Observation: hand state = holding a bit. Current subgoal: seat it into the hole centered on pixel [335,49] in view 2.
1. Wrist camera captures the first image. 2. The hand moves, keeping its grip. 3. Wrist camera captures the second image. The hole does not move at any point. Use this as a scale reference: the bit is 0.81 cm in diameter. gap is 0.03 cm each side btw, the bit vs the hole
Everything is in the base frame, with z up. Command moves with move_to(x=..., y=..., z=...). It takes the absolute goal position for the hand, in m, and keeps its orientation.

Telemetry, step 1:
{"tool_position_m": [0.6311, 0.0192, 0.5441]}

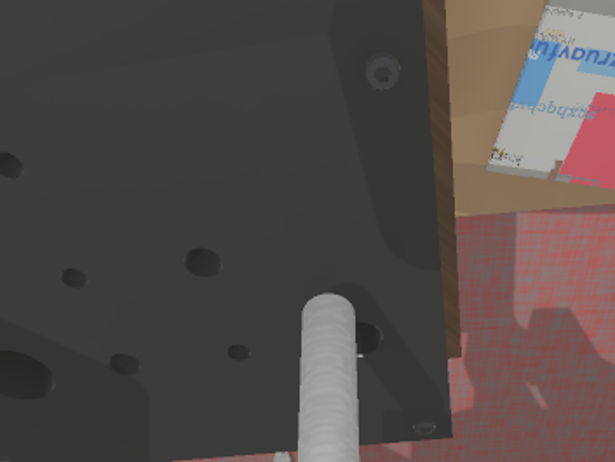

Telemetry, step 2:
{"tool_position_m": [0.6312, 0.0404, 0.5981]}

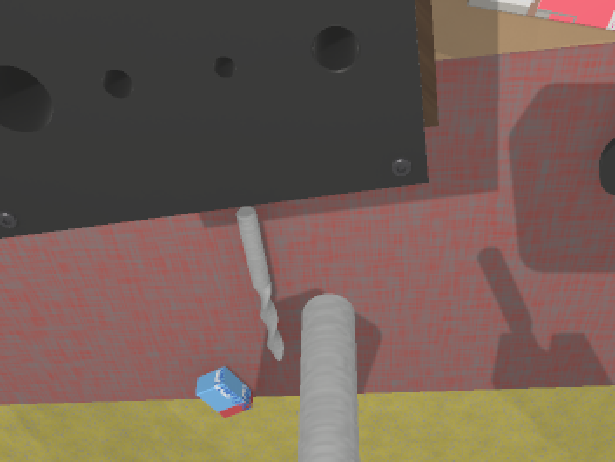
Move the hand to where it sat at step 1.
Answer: move_to(x=0.6311, y=0.0192, z=0.5441)
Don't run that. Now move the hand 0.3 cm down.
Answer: move_to(x=0.6312, y=0.0404, z=0.5951)
